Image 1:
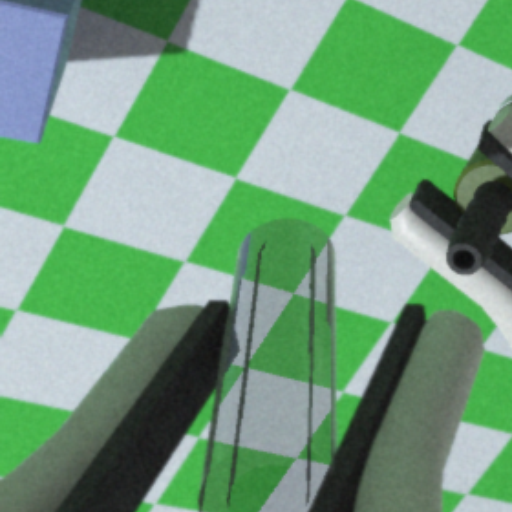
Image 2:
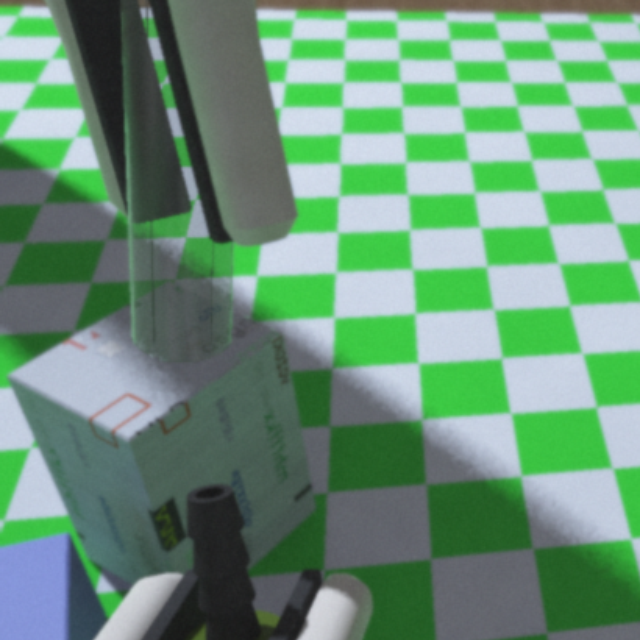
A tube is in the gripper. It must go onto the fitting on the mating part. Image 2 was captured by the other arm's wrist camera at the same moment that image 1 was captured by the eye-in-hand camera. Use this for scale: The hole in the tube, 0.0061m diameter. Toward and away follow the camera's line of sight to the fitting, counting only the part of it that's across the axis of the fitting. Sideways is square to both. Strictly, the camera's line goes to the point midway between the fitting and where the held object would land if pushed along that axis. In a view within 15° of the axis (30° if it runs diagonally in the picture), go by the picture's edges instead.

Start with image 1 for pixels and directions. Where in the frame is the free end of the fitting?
(463, 259)
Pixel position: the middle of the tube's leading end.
(286, 258)
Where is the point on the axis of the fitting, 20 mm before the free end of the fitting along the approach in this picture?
(417, 350)
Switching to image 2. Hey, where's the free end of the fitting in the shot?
(209, 493)
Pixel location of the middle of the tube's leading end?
(182, 339)
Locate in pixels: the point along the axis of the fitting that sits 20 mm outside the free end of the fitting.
(177, 303)
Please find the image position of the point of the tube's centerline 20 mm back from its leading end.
(182, 175)
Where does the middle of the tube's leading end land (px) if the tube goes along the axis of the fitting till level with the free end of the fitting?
(199, 437)
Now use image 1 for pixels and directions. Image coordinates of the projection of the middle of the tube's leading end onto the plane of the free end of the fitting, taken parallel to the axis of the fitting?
(325, 210)
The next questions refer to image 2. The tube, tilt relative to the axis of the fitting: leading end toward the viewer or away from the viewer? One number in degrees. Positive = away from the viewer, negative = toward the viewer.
18.4
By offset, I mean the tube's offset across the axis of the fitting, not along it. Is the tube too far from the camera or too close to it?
Too far from the camera, by 18 mm.
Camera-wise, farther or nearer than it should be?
Farther
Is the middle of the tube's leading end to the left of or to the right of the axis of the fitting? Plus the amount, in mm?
0 mm
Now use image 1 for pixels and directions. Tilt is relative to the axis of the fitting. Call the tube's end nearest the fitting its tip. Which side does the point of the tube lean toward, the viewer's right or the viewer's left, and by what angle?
The viewer's left, 16.1°
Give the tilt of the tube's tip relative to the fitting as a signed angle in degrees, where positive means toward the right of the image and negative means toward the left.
-16.1°
